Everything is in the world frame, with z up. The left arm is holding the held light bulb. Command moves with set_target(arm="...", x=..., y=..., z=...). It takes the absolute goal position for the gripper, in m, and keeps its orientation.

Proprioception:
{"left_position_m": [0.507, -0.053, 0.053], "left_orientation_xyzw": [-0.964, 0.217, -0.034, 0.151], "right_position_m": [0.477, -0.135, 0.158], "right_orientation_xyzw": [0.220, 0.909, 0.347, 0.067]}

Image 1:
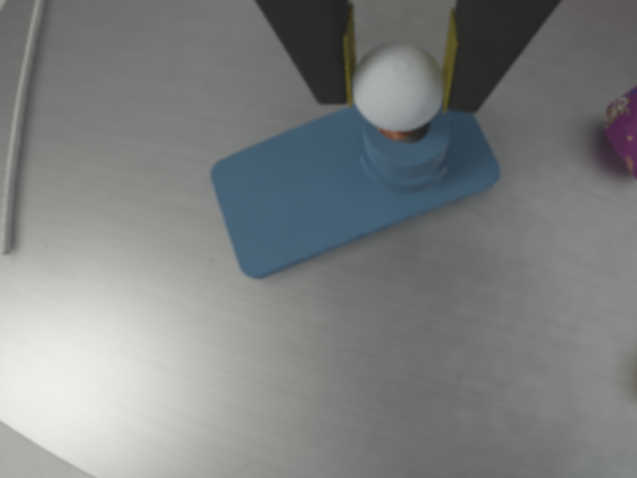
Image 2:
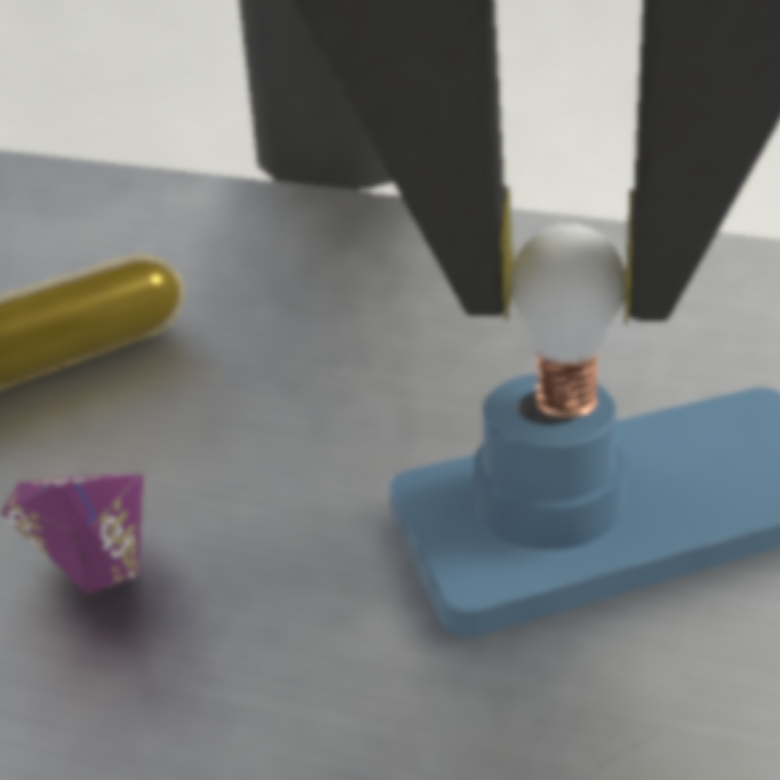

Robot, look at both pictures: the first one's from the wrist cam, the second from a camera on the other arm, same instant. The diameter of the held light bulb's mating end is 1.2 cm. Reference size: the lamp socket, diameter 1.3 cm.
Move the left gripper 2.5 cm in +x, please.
set_target(arm="left", x=0.532, y=-0.053, z=0.053)
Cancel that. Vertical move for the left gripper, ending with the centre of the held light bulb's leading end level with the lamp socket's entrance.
set_target(arm="left", x=0.507, y=-0.053, z=0.052)
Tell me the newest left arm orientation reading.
[-0.964, 0.217, -0.034, 0.151]
